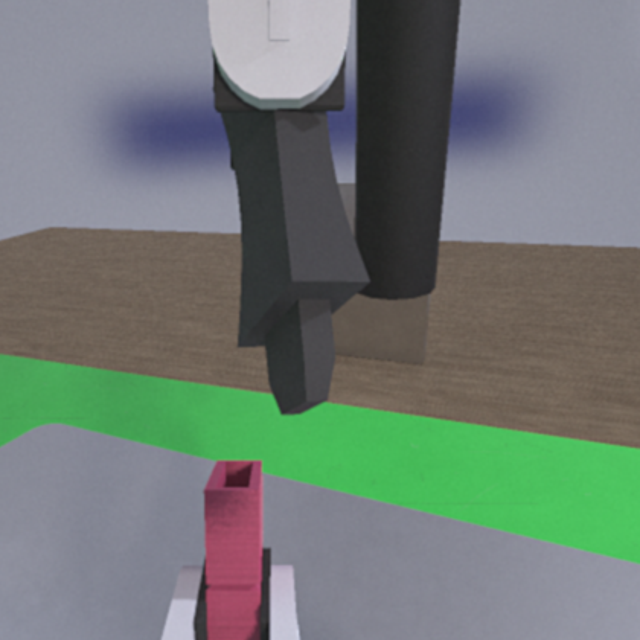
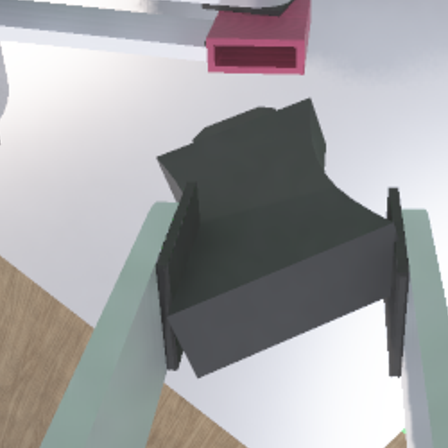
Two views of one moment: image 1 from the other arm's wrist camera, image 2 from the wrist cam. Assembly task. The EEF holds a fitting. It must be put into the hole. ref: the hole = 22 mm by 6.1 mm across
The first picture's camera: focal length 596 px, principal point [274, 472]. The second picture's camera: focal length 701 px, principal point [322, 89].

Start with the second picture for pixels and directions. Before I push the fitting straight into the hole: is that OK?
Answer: No. Tilt the fitting's back end 13.4° to the left and 10.1° further from the camera, pivoting on its leading end. Twist it 17.3° clockwise, as seen from its back end. Shift the fitting 13.7 mm nearer to the camera. Then slide it straight in.

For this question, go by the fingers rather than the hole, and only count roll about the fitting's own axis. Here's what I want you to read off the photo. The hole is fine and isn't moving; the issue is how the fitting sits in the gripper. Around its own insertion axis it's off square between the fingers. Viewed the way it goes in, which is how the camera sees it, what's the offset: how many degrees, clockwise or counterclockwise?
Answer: 18.1 degrees counterclockwise

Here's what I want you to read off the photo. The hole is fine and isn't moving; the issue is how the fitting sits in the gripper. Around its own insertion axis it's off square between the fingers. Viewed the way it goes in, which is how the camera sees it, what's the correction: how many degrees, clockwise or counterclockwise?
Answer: 18.1 degrees clockwise
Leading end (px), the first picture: [303, 408]
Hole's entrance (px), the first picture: [236, 473]
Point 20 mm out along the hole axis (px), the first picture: [234, 371]
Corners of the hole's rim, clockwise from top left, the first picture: [225, 461], [253, 461], [249, 487], [215, 487]
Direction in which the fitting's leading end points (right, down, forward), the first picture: [0.10, 0.99, -0.05]
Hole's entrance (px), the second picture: [255, 56]
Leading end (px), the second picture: [234, 123]
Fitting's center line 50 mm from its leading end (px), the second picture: [268, 222]
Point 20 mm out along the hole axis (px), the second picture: [245, 89]
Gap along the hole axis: 13.5 mm
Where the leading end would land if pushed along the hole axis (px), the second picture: [241, 100]
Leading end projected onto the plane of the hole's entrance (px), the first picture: [302, 478]

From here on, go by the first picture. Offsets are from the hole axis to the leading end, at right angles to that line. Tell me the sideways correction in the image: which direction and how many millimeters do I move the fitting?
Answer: Left, 12.9 mm

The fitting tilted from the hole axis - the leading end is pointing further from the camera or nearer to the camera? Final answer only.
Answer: Nearer

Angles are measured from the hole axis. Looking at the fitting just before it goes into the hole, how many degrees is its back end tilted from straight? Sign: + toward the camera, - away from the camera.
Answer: -15.8°
